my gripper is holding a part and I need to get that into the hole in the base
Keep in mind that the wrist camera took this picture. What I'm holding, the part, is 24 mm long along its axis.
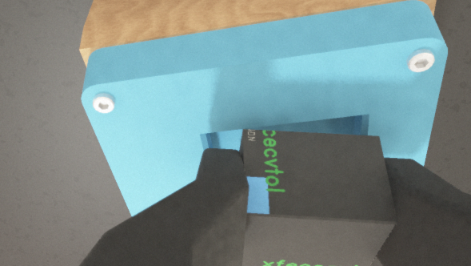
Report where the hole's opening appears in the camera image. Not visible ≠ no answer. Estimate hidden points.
(285, 166)

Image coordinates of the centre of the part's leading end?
(300, 162)

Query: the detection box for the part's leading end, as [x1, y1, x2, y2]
[234, 129, 376, 191]

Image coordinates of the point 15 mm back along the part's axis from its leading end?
(305, 212)

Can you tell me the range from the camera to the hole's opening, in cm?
15.6 cm

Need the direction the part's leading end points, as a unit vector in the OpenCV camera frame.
[0.09, -0.79, 0.61]

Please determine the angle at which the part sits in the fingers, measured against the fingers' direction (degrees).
36

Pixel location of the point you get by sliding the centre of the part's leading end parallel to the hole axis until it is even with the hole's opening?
(298, 152)

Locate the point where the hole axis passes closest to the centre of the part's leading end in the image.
(286, 175)

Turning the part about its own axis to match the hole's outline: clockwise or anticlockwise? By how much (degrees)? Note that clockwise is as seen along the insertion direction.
12° anticlockwise

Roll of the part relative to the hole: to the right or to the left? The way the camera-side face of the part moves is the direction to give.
Right

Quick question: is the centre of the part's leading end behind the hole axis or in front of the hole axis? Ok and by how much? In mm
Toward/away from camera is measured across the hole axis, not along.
4.9 mm in front

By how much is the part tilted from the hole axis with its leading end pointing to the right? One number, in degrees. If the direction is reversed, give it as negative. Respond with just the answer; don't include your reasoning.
2

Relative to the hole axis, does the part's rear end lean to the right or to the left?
Left
